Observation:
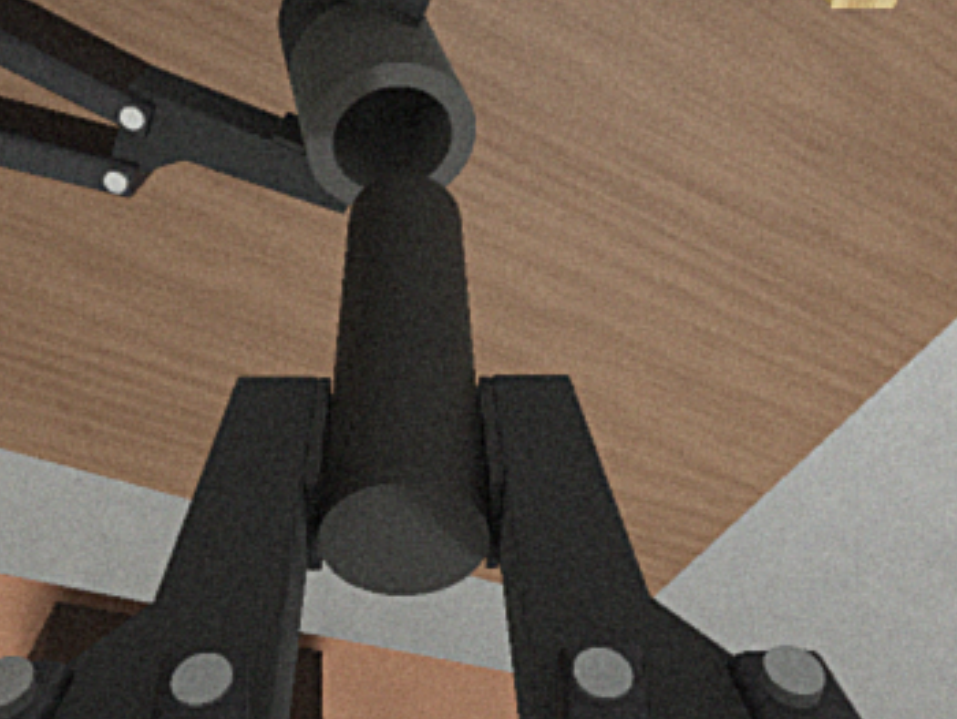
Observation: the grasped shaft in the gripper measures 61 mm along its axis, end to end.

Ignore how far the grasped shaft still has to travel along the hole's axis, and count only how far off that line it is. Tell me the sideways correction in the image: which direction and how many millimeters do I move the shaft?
Right, 2.8 mm
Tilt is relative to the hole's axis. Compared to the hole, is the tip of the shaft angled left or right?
Right.
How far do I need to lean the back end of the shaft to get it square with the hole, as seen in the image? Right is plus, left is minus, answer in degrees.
10°
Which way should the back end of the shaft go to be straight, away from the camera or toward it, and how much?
Away from the camera, 8 degrees.
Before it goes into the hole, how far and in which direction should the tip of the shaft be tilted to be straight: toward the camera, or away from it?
8° toward the camera
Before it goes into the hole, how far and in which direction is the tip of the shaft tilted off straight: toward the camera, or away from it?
8° away from the camera
